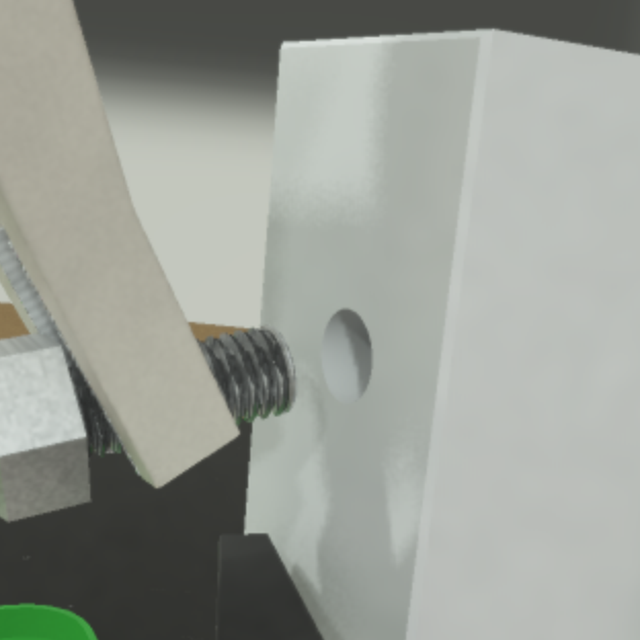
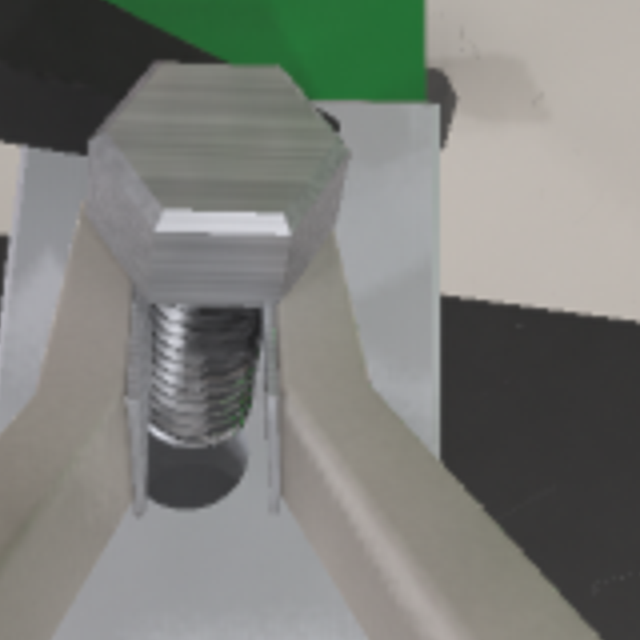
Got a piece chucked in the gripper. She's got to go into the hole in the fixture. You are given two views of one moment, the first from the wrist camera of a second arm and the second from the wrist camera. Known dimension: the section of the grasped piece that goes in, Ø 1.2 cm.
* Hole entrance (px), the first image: (345,356)
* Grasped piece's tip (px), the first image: (279,368)
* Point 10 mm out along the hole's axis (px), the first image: (279,358)
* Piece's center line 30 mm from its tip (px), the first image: (46,419)
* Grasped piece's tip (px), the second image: (192,400)
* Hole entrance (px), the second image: (186,451)
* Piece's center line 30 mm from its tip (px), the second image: (214,201)
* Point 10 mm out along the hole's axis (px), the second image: (182,412)
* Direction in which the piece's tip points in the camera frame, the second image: [-0.08, 0.62, 0.78]
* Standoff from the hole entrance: 9.5 mm
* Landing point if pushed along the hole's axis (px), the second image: (195,438)
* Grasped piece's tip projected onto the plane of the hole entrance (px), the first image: (341,366)

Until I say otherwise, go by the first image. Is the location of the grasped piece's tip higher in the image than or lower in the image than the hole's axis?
Lower

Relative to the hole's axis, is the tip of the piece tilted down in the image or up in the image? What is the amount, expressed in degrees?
Up, 9°

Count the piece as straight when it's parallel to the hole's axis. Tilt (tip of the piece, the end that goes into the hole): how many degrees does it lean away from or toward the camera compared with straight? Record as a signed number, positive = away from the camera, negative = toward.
-8°

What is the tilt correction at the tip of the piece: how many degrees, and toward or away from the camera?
8° away from the camera

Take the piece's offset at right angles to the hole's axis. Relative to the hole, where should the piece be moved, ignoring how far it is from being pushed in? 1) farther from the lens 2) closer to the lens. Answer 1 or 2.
2

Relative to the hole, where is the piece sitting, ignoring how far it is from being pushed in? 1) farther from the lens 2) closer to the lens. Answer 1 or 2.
1

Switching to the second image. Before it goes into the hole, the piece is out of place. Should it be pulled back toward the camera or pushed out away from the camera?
Pulled back

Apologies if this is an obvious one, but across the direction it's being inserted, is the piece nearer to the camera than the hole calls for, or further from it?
further

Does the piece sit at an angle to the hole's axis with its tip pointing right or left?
Left

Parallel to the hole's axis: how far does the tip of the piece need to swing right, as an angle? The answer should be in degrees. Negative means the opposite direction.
7
